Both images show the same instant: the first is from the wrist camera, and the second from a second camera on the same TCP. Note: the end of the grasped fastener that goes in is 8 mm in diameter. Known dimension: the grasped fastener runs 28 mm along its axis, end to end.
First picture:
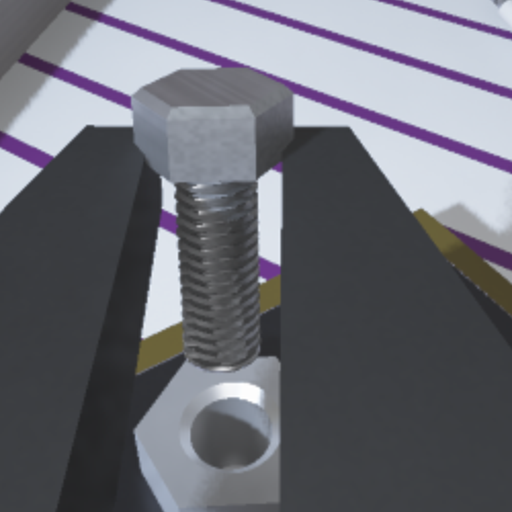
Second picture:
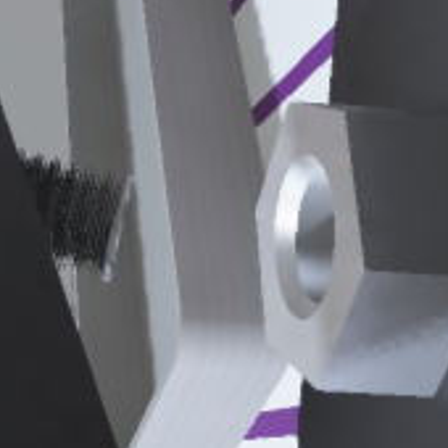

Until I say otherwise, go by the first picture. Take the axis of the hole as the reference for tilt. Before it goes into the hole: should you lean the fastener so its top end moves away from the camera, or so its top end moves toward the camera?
toward

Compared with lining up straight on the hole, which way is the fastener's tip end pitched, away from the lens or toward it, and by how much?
Toward the lens, 15°
